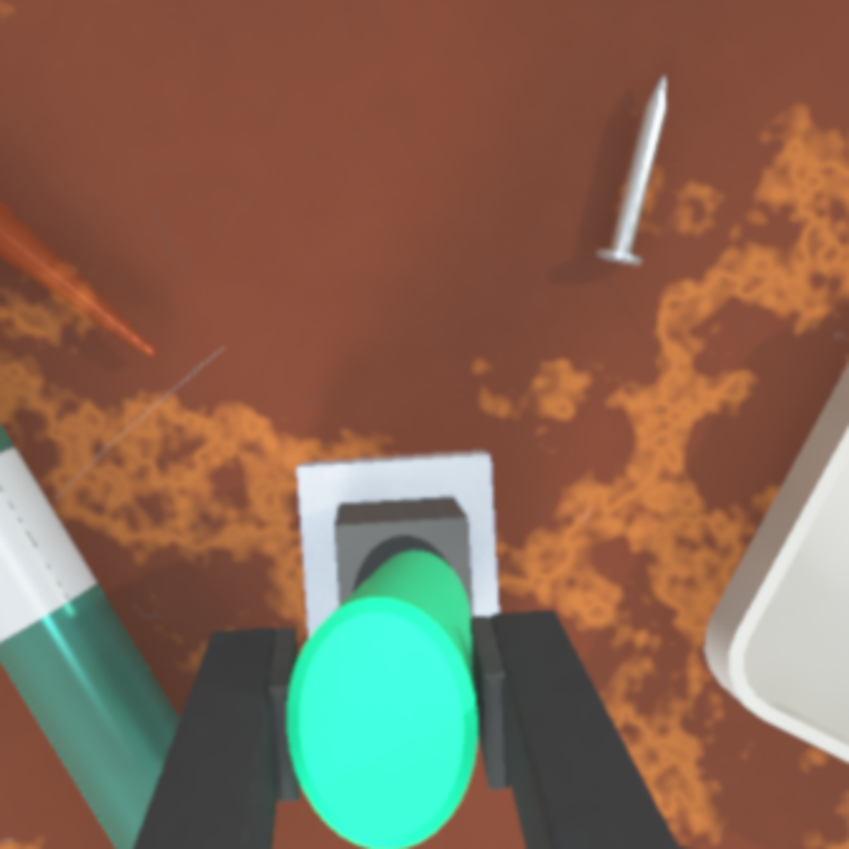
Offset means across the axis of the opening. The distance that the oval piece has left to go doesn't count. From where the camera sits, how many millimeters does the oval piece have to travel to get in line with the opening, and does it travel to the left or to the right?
1.4 mm, to the left

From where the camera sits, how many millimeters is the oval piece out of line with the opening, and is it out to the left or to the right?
1.4 mm, to the right

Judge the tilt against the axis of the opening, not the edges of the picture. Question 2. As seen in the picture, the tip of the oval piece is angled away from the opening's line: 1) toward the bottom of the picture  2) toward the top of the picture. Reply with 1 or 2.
1

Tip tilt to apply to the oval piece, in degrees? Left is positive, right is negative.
+4°
